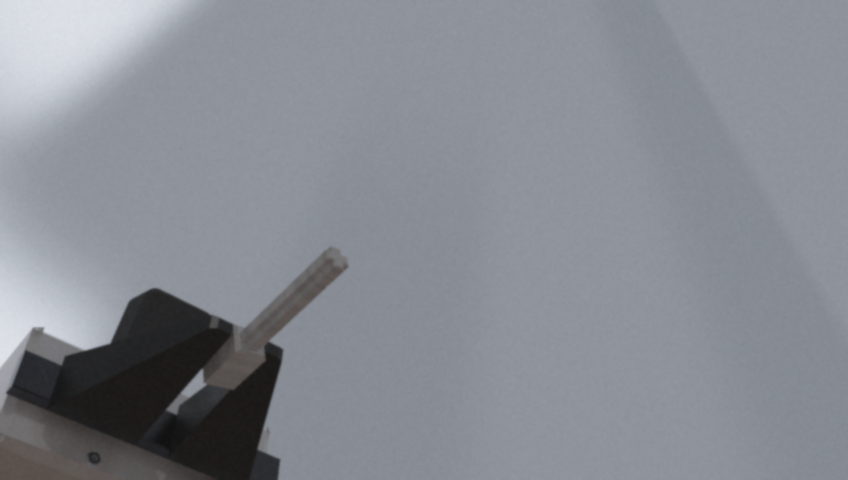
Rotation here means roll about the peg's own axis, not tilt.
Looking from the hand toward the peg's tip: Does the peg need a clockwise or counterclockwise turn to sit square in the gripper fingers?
Counterclockwise
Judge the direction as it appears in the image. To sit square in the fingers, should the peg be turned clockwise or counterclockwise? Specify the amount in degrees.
14 degrees clockwise
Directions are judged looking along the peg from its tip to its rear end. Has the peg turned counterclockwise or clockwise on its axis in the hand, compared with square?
Counterclockwise
